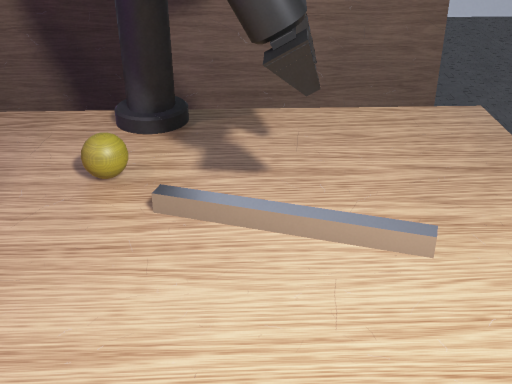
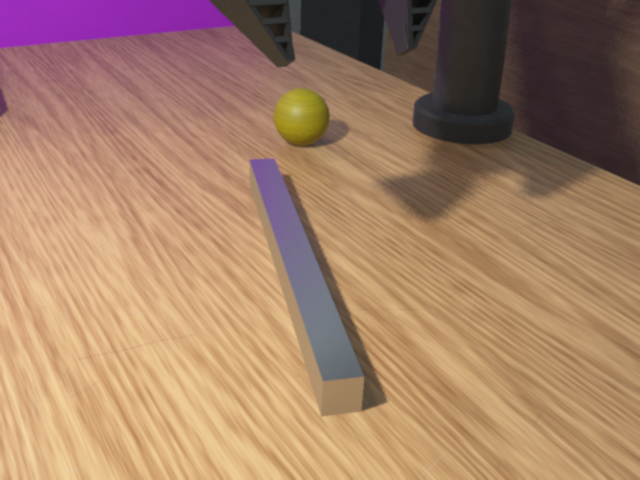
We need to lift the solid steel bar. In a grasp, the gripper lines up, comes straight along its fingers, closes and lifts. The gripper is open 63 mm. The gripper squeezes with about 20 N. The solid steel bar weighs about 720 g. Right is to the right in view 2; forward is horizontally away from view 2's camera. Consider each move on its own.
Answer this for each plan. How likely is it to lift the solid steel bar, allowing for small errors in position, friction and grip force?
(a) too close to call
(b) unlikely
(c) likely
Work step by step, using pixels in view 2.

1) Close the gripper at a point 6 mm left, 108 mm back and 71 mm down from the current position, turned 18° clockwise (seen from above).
Open fingertips: (257, 299) and (406, 291)
Their height above the table: 58 mm
Way in: clear.
Between the pads: nothing. They close 70 mm to the side of it.
Answer: b

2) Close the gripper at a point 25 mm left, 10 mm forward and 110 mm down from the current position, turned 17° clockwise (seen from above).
Open fingertips: (240, 241) and (347, 236)
Their height above the table: 19 mm
Way in: clear.
The fingers overlap it by 5 mm from their tips.
Width at the pads: 18 mm
Once gripped, the pads press on it head-on.
Weight: about 720 g
Center of mass: (292, 256)
The pads can hold that.
Answer: c

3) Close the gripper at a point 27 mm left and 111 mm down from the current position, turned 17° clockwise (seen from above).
Open fingertips: (235, 251) and (344, 246)
Their height above the table: 18 mm
Way in: clear.
The fingers overlap it by 6 mm from their tips.
Width at the pads: 18 mm
Once gripped, the pads press on it head-on.
Weight: about 720 g
Center of mass: (292, 256)
The pads can hold that.
Answer: c

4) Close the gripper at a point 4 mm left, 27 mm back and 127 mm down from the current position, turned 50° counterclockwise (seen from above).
Open fingertips: (316, 332) and (341, 271)
Their height above the table: 2 mm
Way in: a finger hits the solid steel bar at (296, 300).
Answer: b

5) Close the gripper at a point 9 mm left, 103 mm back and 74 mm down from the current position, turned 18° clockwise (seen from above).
Open fingertips: (251, 299) and (397, 291)
Their height above the table: 55 mm
Way in: clear.
Between the pads: nothing. They close 36 mm short of it.
Answer: b

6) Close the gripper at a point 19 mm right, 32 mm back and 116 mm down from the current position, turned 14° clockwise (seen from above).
Open fingertips: (317, 293) and (429, 284)
Their height above the table: 13 mm
Way in: a finger hits the solid steel bar at (307, 273).
Answer: b
